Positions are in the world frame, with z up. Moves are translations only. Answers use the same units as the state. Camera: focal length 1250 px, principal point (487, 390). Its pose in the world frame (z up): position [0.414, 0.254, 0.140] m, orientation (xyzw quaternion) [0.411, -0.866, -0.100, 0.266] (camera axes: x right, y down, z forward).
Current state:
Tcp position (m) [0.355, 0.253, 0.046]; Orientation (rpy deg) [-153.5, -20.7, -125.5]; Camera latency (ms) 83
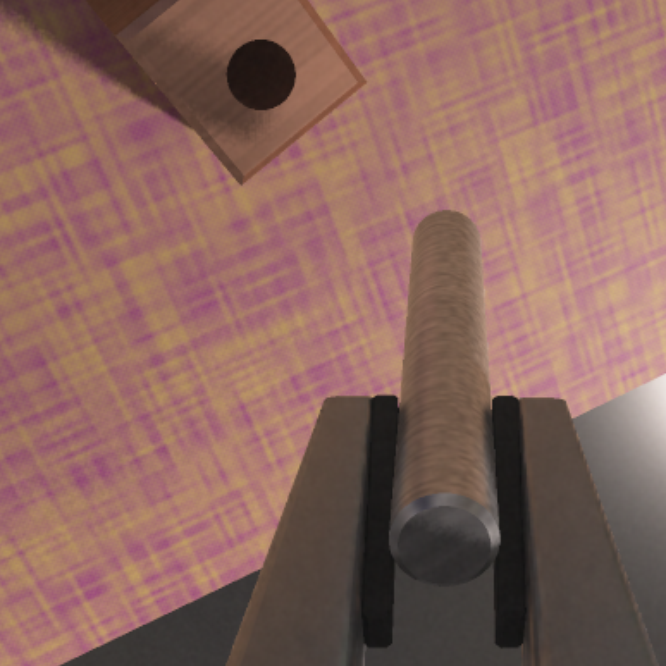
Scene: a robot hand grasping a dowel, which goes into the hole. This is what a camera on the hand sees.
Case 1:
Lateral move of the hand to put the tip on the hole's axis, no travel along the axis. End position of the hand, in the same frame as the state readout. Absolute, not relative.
[0.379, 0.257, 0.046]

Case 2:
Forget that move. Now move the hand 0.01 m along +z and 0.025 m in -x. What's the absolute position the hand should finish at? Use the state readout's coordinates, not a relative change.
[0.330, 0.253, 0.056]

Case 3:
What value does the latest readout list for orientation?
[-153.5, -20.7, -125.5]
